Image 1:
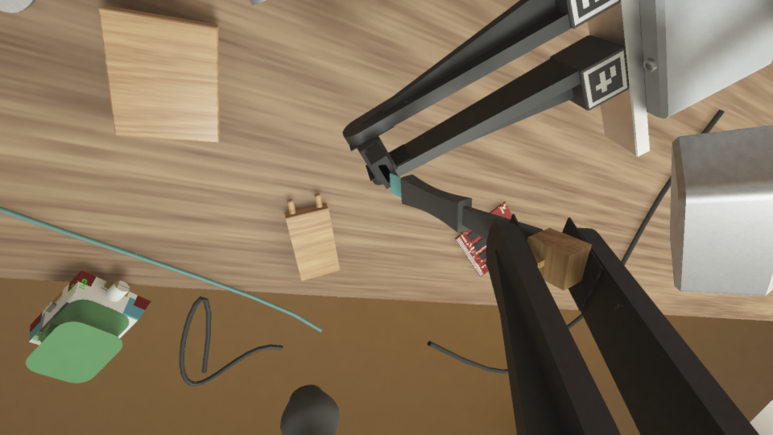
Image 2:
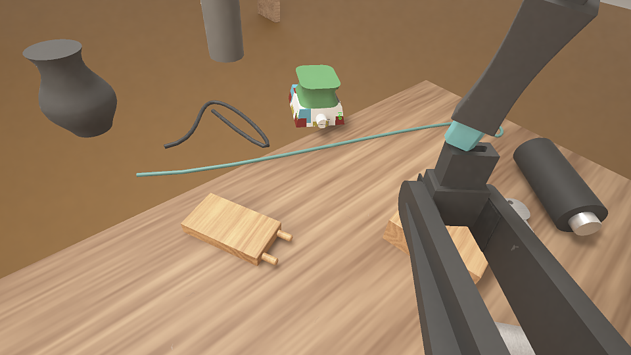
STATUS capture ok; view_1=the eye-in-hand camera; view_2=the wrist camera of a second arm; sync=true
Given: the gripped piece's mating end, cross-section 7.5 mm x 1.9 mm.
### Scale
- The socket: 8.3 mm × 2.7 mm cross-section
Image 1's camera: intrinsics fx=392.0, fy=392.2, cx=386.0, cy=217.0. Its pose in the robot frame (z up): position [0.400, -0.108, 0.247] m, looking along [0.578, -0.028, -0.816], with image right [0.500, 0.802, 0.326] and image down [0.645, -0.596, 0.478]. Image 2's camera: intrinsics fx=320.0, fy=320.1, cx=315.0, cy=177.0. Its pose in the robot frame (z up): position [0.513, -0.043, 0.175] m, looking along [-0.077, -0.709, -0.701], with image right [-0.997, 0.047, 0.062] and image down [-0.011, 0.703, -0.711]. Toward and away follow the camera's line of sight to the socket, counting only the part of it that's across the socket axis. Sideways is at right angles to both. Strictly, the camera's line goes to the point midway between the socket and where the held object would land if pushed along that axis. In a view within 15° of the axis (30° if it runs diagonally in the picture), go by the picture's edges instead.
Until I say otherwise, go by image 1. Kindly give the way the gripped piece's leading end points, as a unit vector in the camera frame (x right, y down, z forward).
[-0.54, -0.32, 0.77]
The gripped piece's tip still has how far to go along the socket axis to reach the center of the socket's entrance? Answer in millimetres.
1.0 mm
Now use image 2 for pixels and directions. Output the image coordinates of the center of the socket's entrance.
(471, 148)
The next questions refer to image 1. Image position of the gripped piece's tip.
(392, 182)
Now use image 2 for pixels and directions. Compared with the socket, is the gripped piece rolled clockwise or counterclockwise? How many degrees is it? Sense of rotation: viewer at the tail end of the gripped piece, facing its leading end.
Clockwise, 28.1°
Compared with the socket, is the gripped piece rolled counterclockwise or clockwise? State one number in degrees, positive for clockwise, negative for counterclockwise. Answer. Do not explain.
+28.1
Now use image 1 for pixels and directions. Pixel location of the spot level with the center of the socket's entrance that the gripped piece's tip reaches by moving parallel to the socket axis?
(391, 181)
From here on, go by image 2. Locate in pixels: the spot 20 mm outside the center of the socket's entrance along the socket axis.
(507, 68)
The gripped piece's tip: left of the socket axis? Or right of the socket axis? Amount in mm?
Left, 3.4 mm
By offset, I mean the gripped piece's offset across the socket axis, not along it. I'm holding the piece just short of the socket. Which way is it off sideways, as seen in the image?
Left.
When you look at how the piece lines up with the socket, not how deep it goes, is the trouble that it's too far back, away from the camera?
No
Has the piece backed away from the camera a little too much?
No
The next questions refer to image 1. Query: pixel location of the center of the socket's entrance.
(386, 172)
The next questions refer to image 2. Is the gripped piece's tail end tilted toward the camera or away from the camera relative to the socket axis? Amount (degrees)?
Toward, 17.4°
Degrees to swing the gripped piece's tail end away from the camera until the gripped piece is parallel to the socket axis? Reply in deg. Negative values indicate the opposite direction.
+17.4
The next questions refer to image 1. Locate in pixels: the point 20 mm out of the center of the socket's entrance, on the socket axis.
(403, 201)
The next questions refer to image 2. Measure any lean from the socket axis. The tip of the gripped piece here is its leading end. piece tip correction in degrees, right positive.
9.6
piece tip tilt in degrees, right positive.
-9.6
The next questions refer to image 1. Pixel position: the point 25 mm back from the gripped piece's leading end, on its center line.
(438, 203)
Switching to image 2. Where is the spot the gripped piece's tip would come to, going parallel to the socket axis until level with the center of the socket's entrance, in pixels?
(456, 147)
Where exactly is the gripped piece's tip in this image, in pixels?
(457, 144)
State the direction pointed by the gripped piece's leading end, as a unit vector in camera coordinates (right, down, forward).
[-0.04, 0.50, 0.87]
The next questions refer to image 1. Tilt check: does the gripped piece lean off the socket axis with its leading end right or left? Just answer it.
Left
